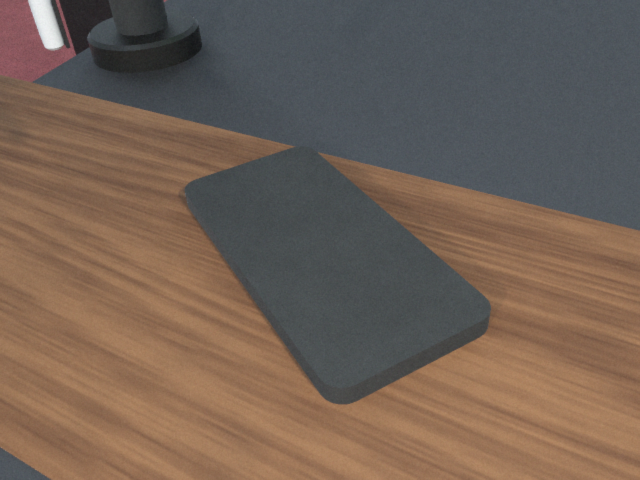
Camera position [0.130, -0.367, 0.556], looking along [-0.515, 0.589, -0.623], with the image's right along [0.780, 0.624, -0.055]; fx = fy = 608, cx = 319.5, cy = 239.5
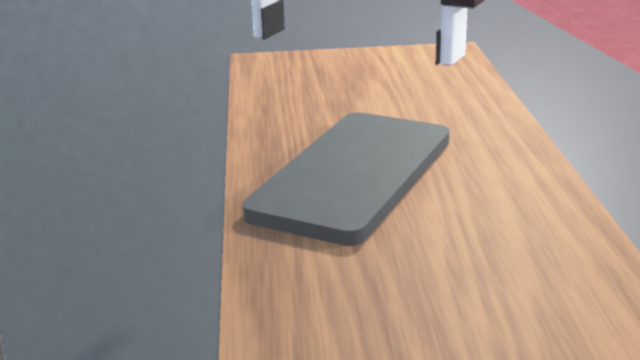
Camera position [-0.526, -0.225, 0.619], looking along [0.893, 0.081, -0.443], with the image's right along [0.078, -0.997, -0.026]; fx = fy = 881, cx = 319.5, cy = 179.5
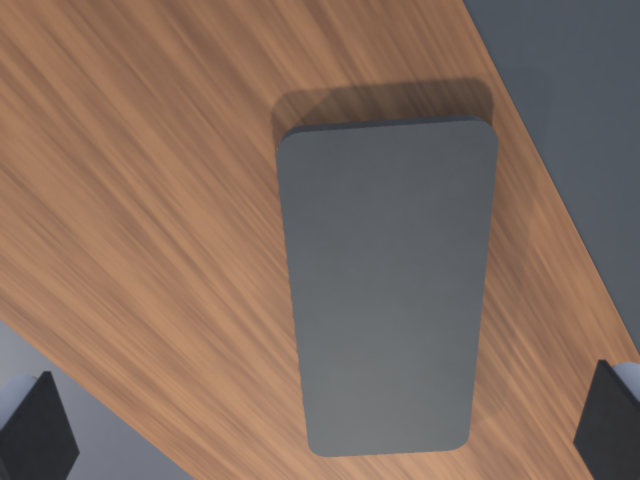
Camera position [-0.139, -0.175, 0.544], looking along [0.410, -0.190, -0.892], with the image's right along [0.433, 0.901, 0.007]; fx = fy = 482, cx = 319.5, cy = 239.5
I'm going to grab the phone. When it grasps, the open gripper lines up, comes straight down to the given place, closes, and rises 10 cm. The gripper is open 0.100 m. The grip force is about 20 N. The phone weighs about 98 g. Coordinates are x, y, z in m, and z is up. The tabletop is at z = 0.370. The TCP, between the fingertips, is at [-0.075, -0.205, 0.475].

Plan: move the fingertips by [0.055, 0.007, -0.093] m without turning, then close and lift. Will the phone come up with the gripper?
No

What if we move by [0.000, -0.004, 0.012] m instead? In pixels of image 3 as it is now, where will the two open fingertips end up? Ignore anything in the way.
[16, 473] and [594, 461]

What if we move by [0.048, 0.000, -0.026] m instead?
[218, 452] and [573, 444]

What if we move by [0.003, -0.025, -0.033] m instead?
[56, 354] and [430, 346]

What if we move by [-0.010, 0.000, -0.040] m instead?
[111, 267] and [499, 259]

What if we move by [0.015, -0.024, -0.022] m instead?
[71, 414] and [460, 406]
